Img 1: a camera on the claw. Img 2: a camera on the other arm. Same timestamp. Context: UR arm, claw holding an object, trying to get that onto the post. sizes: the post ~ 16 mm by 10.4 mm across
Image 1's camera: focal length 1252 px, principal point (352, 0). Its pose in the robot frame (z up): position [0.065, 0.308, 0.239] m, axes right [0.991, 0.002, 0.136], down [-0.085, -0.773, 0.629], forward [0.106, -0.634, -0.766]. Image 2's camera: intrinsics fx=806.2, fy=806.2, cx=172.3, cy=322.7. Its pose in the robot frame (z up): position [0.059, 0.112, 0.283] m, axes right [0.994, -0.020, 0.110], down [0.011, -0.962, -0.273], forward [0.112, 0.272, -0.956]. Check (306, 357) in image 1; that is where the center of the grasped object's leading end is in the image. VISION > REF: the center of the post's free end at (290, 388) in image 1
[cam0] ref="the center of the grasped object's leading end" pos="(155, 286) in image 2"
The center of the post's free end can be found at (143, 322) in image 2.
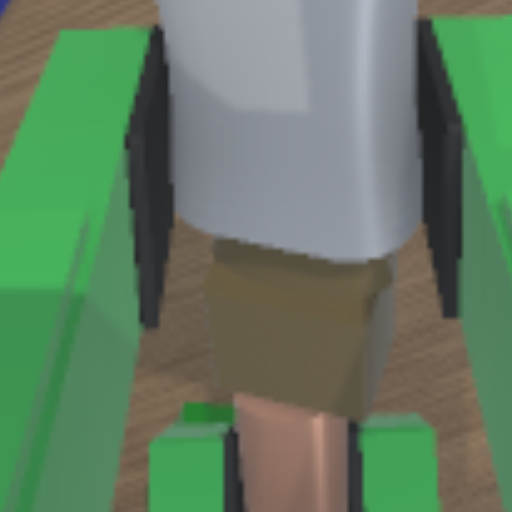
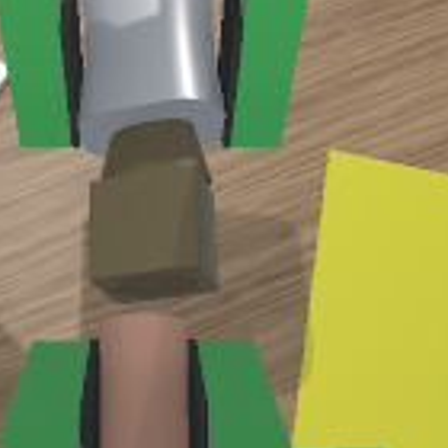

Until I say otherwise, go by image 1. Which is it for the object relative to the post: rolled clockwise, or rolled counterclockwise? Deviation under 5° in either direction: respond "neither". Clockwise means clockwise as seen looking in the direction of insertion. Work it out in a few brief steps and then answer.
Across its leading end, its midline runs from (232, 339) to (382, 374)
Matched to the post, that would run from (227, 361) to (385, 352)
So it's rolled about 19° clockwise
=> clockwise
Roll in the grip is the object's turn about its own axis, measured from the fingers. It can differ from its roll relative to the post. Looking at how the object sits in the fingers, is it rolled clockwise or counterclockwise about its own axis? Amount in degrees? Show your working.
Across its leading end, its midline runs from (232, 339) to (382, 374)
Square in the fingers, that would run from (227, 361) to (385, 352)
So it's rolled about 19° clockwise
=> clockwise, 19°
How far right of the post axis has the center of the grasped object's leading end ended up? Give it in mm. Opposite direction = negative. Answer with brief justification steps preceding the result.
Leading end at (306, 357), post at (290, 388)
Gap along the axis ≈ 7.2 mm
Pushed straight on, it lands at (307, 388)
Its miss has a component of 17.6 px right
Scale that way ≈ 7.11 px/mm
Offset = 17.6 / 7.11 = 2.5 mm
=> 2.5
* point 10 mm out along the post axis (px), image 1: (287, 345)
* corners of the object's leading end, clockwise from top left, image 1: (251, 295), (397, 327), (367, 425), (211, 387)
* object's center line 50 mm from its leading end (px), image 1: (291, 86)
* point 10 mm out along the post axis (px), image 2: (142, 273)
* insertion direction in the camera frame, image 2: [0.02, 0.96, -0.29]
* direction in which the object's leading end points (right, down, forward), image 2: [0.03, 0.96, -0.29]
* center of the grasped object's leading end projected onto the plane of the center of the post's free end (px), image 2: (156, 322)
